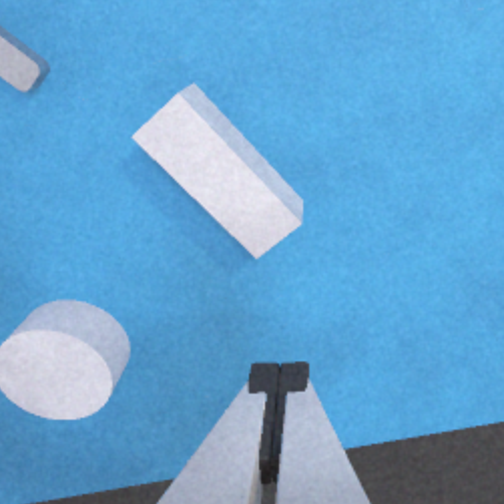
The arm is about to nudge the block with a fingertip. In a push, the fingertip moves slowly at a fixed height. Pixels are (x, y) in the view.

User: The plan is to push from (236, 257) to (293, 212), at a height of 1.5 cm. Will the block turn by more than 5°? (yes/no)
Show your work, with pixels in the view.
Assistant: In the view, it goes mostly right.
The center of mass is at (225, 172).
The push's line passes below the center of mass.
Pushing right, below the center of mass, turns it counterclockwise.
Answer: yes
